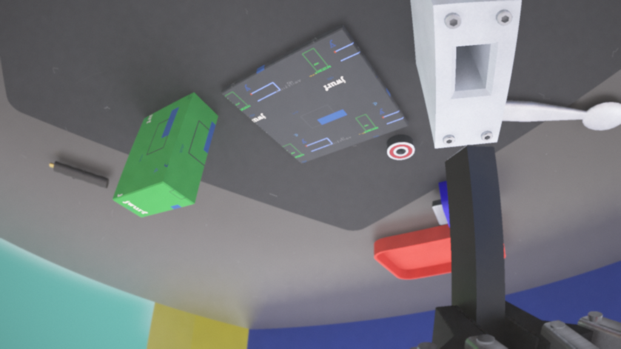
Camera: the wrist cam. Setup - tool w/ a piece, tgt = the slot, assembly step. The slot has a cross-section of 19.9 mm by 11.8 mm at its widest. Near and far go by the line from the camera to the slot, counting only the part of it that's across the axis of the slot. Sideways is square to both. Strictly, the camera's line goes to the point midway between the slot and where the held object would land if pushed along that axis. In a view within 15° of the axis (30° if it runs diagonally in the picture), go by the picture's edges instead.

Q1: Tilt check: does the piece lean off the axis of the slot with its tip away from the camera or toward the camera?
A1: toward
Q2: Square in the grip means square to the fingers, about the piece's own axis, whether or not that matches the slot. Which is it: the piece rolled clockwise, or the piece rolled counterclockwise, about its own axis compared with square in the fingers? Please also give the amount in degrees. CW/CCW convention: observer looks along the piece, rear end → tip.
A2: clockwise, 2°
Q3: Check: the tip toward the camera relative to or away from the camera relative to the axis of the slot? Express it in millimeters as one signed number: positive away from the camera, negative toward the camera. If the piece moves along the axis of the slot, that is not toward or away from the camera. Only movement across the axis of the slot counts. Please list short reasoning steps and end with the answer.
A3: Tip at (468,152), slot at (473,72)
Gap along the axis ≈ 19.6 mm
Pushed straight in, it lands at (456,110)
Its miss has a component of 31.0 px away from the camera
Scale that way ≈ 2.0 px/mm
Offset = 31.0 / 2.0 = 15.5 mm
=> 15.5
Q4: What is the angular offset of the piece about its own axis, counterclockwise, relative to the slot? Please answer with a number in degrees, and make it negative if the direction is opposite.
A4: -17
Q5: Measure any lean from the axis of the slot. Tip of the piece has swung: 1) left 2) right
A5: 2
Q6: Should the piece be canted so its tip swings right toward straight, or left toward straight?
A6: Left
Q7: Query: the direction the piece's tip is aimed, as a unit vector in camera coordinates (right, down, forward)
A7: [0.00, -0.97, 0.24]
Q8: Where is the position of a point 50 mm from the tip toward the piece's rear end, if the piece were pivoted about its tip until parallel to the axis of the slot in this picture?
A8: (495,301)
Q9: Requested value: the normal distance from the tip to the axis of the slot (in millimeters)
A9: 18.5 mm
